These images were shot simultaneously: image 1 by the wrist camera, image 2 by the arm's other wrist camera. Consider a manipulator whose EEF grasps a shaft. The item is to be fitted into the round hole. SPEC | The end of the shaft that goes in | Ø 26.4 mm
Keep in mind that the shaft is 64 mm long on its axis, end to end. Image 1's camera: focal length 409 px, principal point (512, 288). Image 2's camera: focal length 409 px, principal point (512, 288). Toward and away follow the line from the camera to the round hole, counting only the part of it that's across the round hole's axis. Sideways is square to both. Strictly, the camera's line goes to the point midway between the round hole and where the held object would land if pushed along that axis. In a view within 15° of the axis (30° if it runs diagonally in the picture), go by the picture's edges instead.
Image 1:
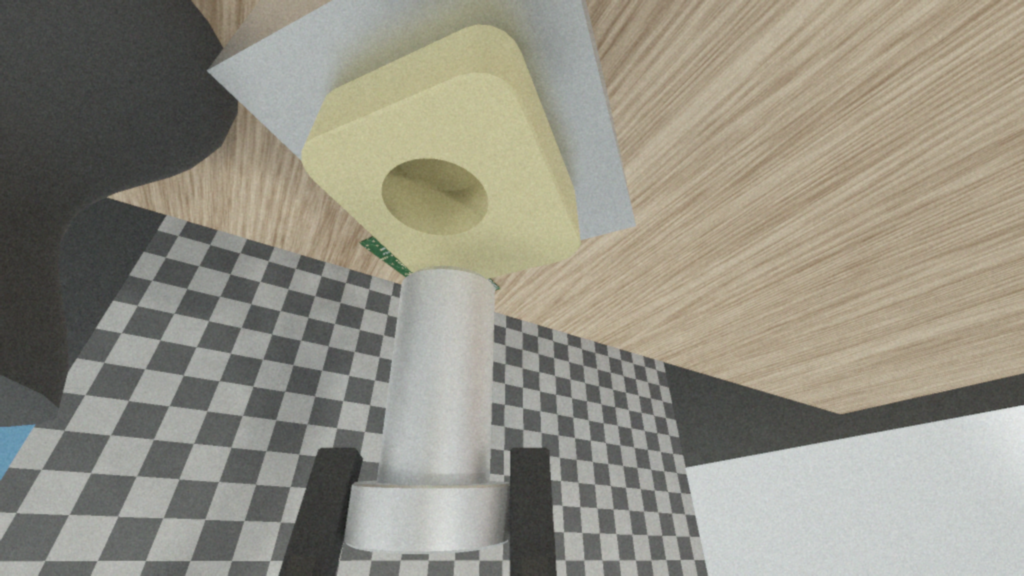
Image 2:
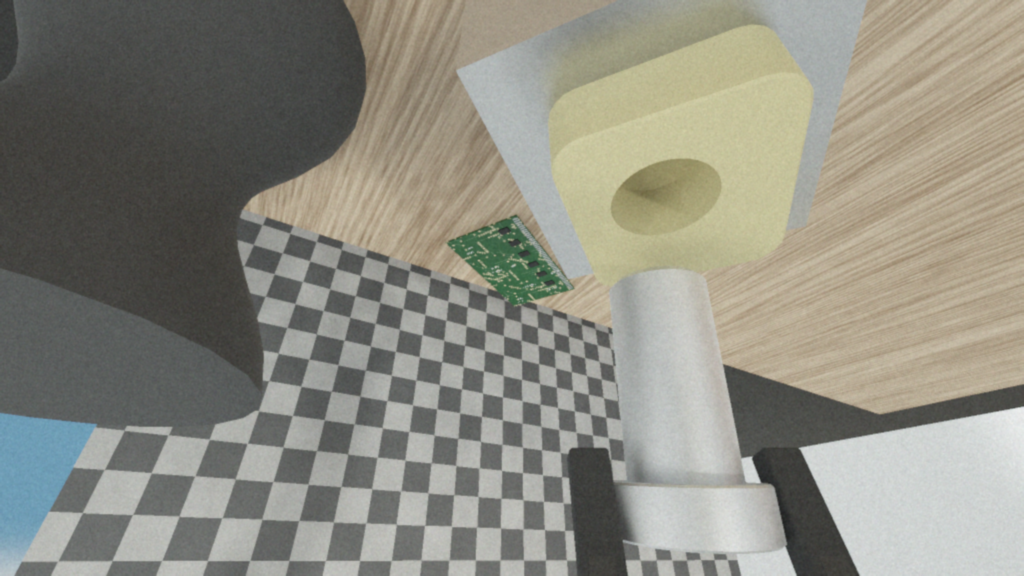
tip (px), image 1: (449, 282)
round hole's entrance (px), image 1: (435, 200)
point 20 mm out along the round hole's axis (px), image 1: (426, 262)
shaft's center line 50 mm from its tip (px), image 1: (435, 472)
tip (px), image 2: (655, 282)
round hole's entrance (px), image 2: (664, 200)
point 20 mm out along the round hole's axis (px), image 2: (681, 262)
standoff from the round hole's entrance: 11.3 mm
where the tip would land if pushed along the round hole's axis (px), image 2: (648, 252)
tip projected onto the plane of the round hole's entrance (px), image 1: (452, 252)
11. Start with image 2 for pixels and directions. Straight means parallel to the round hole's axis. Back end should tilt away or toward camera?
toward
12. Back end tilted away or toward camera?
away
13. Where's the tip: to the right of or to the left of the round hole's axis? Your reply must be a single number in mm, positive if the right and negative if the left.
-7.3
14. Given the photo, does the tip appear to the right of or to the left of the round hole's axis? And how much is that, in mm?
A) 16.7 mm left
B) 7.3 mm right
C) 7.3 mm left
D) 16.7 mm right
C
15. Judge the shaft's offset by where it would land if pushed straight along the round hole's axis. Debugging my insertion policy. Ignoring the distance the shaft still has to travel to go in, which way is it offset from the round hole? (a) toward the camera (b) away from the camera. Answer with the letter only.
b
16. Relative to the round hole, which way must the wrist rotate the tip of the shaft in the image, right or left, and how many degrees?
Left, 4 degrees
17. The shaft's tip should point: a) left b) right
a
